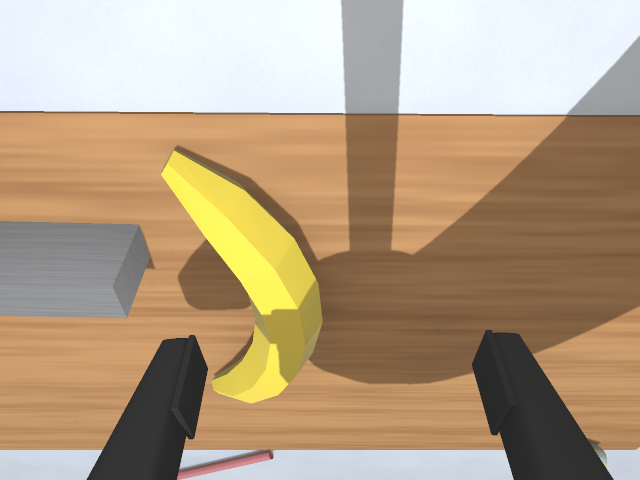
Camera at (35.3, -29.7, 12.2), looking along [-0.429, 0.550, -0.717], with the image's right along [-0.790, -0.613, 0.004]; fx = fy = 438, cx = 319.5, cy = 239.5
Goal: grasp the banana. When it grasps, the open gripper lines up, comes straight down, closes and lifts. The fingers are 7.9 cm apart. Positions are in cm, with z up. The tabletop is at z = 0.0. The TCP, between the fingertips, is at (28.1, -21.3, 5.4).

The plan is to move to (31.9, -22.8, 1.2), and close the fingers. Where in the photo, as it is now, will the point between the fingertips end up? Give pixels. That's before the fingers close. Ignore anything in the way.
(267, 161)

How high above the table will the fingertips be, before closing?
1.2 cm

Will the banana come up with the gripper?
No.

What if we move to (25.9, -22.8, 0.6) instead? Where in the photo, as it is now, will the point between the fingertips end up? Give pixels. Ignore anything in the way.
(406, 236)

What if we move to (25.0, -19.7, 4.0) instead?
(375, 361)

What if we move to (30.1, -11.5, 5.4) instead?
(140, 440)

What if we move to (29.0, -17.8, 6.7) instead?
(244, 428)

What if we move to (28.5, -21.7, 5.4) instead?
(336, 339)

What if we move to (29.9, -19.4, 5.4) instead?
(249, 356)

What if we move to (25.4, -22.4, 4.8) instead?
(425, 345)
